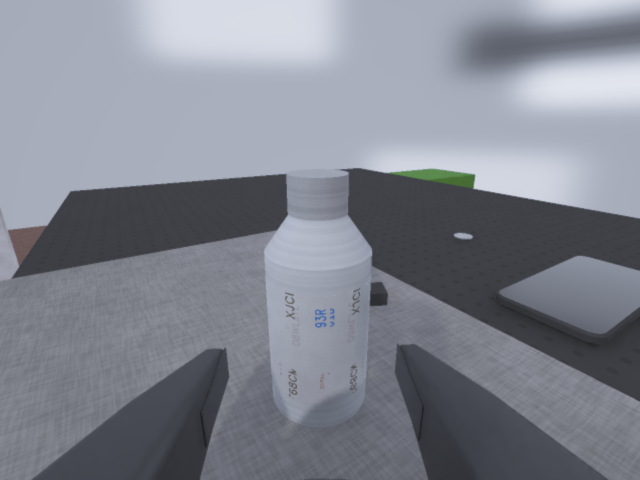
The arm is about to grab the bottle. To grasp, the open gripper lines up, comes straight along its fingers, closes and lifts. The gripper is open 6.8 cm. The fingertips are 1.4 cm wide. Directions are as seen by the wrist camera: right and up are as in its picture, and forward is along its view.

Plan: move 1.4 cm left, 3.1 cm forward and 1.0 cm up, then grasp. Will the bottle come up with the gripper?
No

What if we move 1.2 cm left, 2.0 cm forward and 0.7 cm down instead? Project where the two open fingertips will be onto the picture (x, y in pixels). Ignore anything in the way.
(213, 360) and (359, 357)

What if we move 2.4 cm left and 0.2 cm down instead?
(168, 368) and (337, 363)

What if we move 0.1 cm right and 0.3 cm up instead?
(229, 355) and (397, 352)

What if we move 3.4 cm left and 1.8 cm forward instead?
(163, 347) and (312, 344)
